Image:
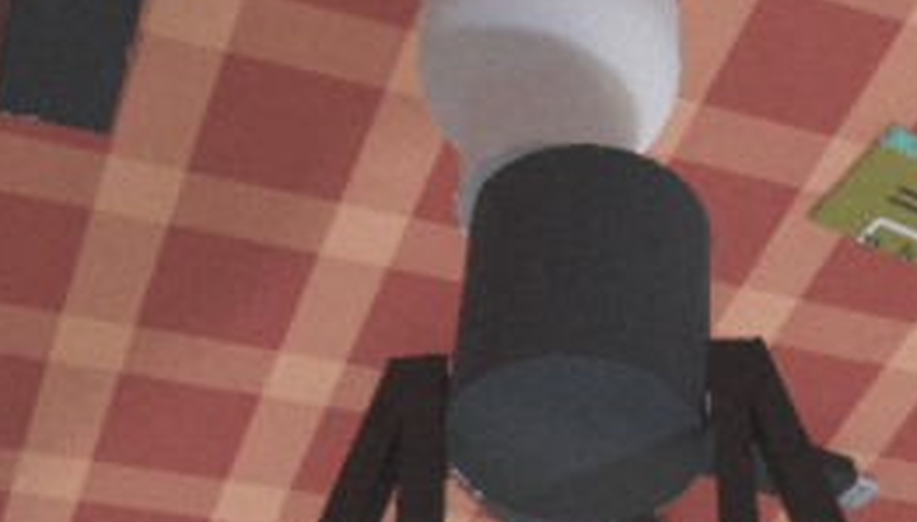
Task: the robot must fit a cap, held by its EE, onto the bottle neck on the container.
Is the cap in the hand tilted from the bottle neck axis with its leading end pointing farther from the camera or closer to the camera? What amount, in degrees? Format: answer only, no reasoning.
Closer, 4 deg
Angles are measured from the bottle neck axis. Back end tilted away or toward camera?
away
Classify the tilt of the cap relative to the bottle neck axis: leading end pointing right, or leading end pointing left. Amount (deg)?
Right, 3 deg
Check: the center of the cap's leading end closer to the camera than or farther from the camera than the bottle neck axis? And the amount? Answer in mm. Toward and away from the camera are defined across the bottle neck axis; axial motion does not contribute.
Closer, 3.5 mm
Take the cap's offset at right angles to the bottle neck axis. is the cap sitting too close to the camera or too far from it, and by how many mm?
too close to the camera, 3.5 mm
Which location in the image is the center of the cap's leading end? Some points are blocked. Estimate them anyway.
(591, 232)
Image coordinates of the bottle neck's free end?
(547, 214)
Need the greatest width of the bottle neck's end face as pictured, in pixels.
181 px
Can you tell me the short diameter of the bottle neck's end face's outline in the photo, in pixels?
139 px
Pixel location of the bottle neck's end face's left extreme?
(456, 213)
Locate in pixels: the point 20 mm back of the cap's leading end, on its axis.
(578, 405)
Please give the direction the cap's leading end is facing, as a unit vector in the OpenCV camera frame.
[0.01, -0.79, 0.61]
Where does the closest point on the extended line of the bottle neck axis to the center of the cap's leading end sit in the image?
(547, 262)
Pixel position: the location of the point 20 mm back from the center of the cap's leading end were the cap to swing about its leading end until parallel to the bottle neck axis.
(593, 393)
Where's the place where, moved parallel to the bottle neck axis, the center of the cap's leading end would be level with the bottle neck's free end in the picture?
(590, 185)
